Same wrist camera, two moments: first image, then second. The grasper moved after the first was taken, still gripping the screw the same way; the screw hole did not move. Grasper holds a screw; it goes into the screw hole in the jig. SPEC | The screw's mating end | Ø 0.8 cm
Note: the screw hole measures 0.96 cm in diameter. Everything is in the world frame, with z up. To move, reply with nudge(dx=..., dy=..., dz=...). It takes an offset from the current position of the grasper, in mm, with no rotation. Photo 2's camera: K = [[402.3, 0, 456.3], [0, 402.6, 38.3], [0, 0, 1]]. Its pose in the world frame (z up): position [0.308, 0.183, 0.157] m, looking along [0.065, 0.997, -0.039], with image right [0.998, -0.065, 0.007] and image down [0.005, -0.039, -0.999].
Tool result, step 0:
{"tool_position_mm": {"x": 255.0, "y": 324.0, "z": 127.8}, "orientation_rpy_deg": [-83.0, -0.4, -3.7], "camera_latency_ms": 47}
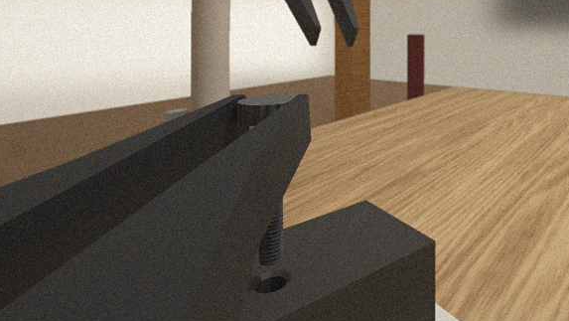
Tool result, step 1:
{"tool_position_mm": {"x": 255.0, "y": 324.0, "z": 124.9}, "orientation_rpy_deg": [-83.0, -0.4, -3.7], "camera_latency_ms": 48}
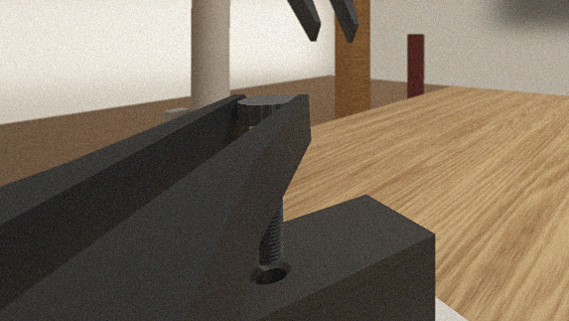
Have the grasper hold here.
nudge(dx=0.0, dy=0.0, dz=0.0)

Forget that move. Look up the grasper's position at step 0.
{"x": 255.0, "y": 324.0, "z": 127.8}

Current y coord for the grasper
324.0 mm
